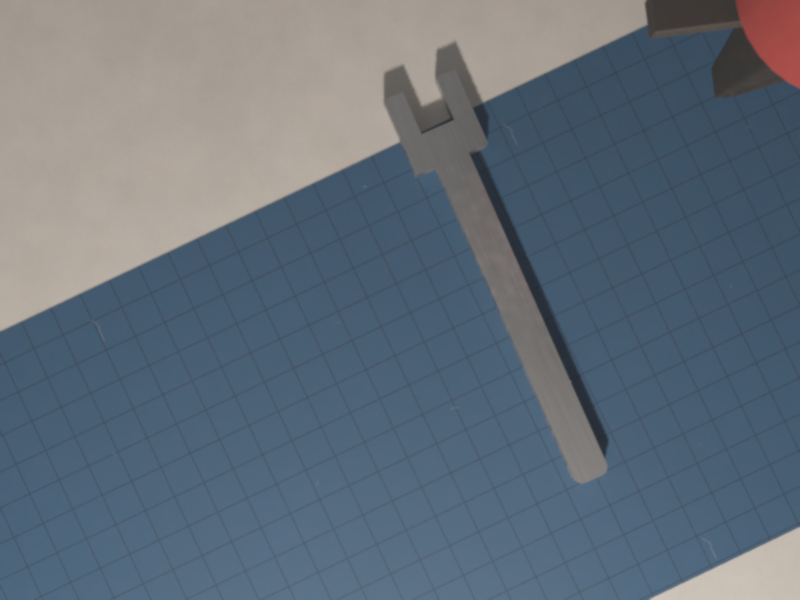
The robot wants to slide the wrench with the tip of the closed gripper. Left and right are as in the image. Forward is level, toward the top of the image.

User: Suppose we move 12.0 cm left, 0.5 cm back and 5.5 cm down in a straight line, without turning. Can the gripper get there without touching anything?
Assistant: Yes.
